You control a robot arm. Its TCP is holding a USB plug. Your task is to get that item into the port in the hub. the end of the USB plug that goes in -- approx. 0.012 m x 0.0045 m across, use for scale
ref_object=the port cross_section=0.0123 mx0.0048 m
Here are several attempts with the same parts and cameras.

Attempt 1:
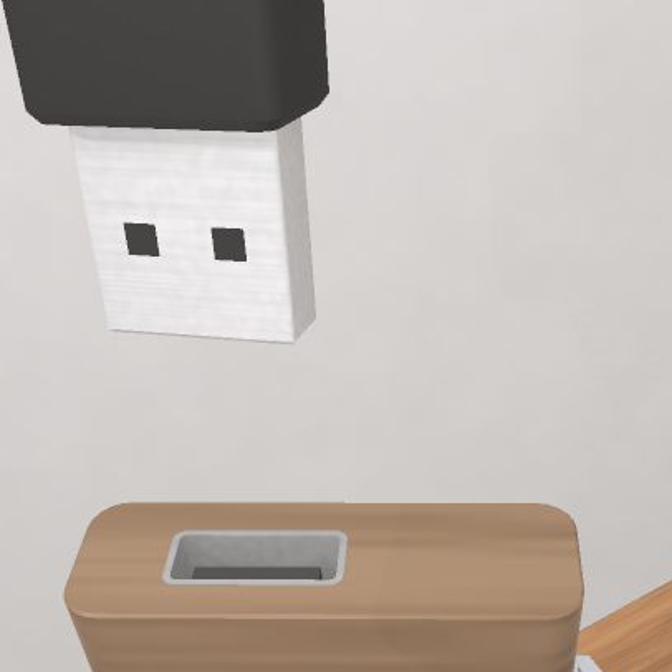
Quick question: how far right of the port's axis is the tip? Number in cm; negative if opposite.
0.00
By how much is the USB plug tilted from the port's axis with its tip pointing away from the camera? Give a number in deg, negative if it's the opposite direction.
-11
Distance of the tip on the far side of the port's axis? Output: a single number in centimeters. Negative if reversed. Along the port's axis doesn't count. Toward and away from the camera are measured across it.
0.00
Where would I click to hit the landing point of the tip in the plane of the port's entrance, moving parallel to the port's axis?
[256, 557]

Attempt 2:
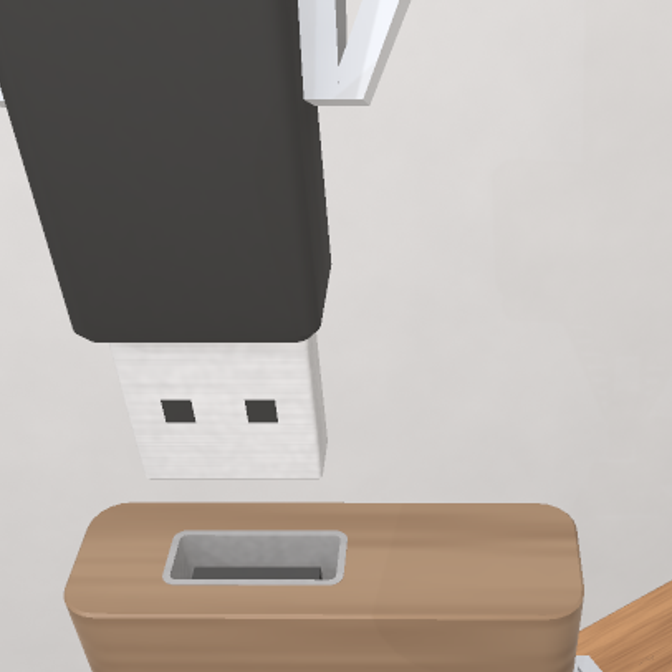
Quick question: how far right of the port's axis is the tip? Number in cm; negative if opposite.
0.00
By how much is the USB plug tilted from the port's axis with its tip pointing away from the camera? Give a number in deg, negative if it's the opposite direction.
0
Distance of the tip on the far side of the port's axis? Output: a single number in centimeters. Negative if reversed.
0.00
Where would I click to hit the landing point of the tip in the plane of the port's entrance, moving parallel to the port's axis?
[256, 557]

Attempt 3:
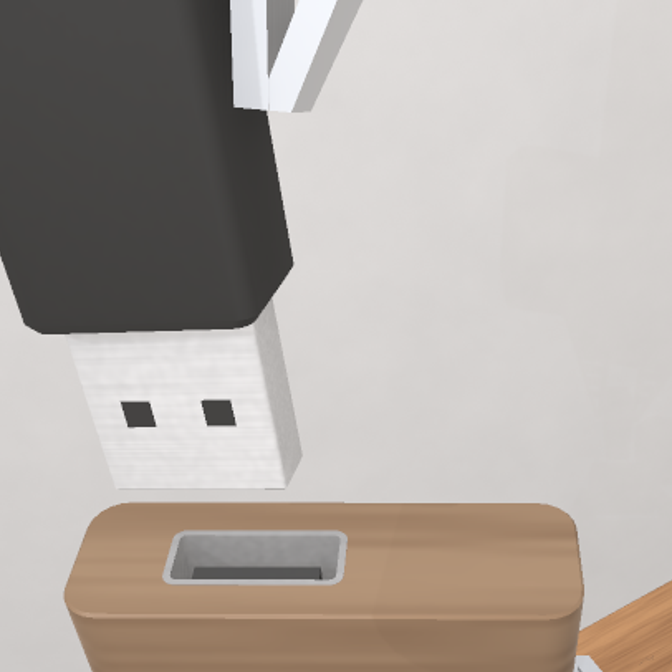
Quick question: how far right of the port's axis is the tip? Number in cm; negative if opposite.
-0.20
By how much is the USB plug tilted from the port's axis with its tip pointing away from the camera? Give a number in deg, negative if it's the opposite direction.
-9
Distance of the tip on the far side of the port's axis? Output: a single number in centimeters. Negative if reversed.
-0.14
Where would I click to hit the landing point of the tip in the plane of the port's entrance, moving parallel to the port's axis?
[231, 575]

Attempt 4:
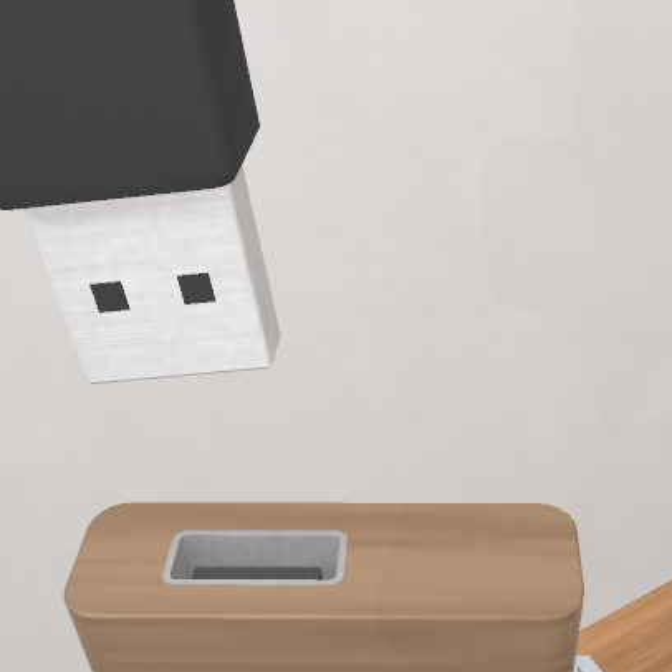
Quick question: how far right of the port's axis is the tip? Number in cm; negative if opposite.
-0.21
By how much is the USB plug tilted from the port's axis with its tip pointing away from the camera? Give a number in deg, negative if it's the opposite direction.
-6
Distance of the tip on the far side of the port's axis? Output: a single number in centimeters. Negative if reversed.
+0.18
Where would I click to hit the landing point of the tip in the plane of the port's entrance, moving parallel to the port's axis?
[226, 546]

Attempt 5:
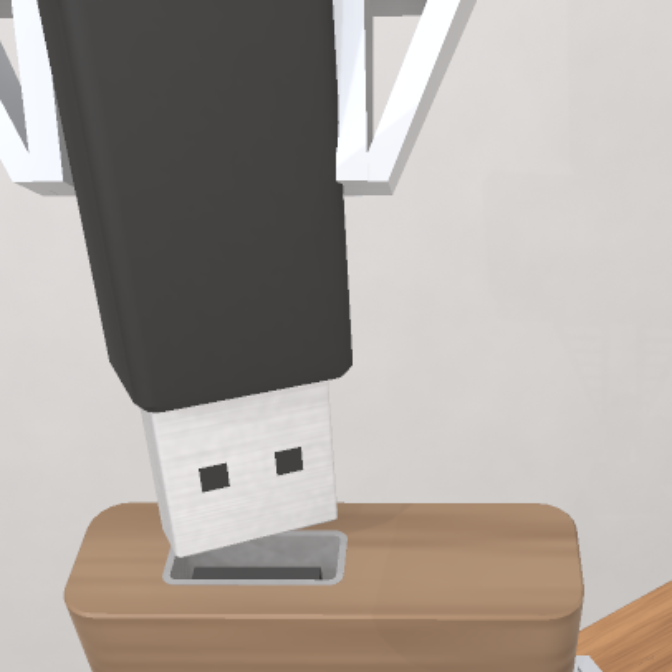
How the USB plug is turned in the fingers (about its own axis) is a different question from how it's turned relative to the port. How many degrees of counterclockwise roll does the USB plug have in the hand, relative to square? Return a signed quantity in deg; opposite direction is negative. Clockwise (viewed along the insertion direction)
+27
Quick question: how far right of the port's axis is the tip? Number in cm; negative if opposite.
0.00
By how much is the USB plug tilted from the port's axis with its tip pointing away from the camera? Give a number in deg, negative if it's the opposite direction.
-10
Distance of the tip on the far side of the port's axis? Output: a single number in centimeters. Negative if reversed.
-0.01
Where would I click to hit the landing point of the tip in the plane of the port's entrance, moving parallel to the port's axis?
[257, 557]

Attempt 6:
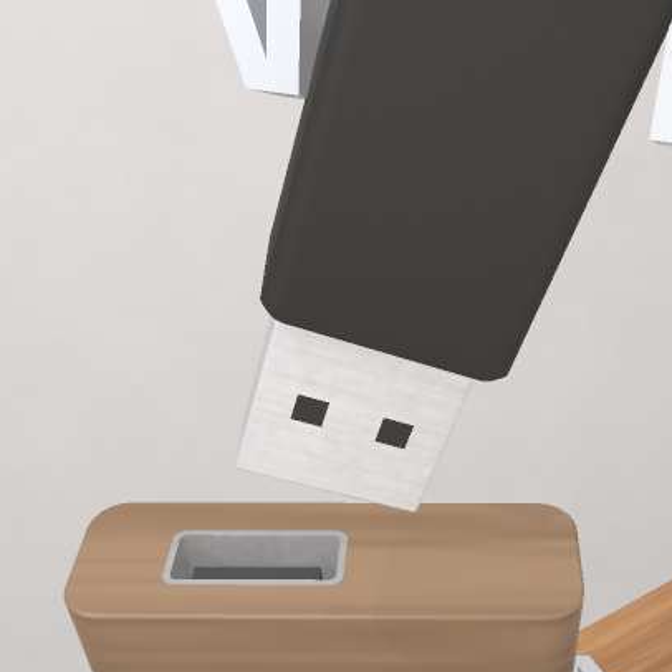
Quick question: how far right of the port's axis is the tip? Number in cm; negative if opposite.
+0.58
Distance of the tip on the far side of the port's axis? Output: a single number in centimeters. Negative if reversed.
-0.45
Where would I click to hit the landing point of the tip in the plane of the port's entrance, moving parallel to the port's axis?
[340, 588]

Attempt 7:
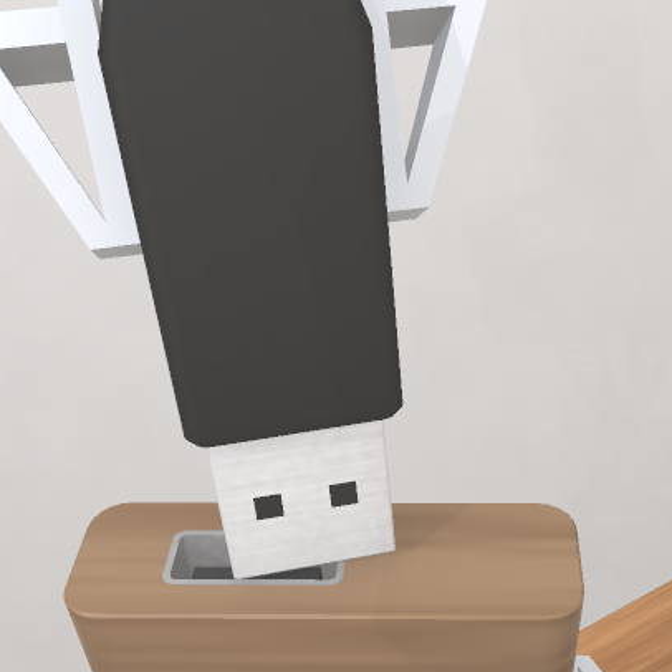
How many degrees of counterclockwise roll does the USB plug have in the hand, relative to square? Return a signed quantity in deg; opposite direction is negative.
0
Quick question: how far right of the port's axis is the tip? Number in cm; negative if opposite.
+0.42
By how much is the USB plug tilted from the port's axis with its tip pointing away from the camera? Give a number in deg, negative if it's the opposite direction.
-10
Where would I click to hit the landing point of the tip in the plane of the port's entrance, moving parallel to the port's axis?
[313, 556]

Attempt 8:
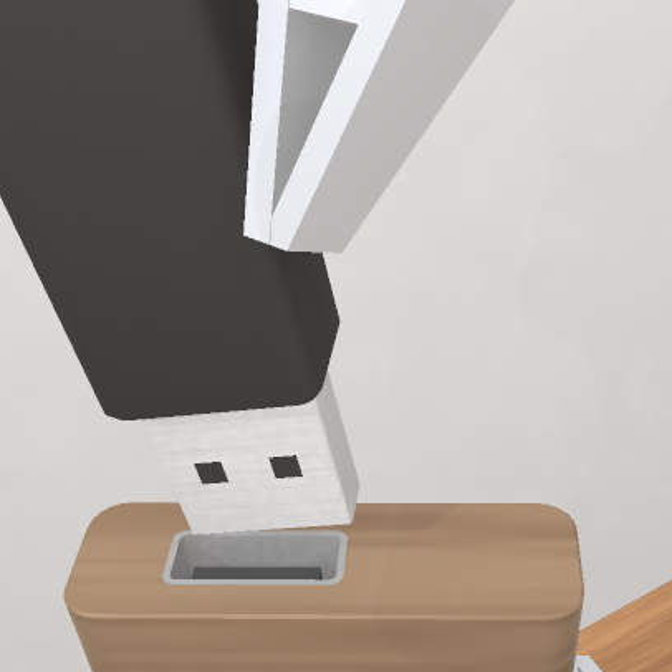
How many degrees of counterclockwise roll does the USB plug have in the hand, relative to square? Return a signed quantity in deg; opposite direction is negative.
+32
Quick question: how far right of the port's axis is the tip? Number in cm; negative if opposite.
+0.21
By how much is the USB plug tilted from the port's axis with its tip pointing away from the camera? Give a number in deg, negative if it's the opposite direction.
-2
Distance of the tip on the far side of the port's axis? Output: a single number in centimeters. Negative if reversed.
+0.03
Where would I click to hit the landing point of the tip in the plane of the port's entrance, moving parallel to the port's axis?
[283, 550]
